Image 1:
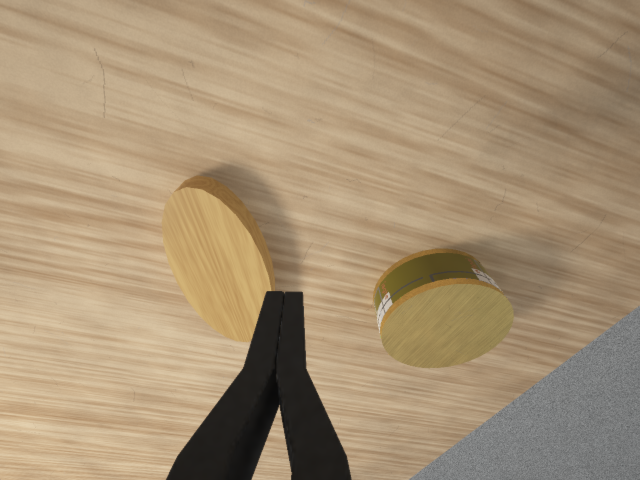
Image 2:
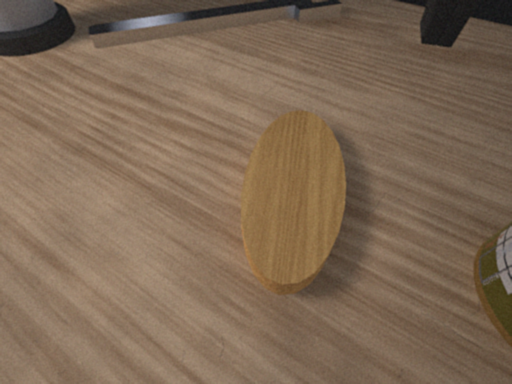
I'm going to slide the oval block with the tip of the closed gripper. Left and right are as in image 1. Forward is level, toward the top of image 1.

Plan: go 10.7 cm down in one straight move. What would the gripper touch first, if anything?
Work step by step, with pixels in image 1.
Path of the gripper's tip: (285, 313) to (300, 190)
Height above the table: 8.6 cm to -2.1 cm
After 8.6 cm, a finger hits the table at (298, 188).
Answer: The table
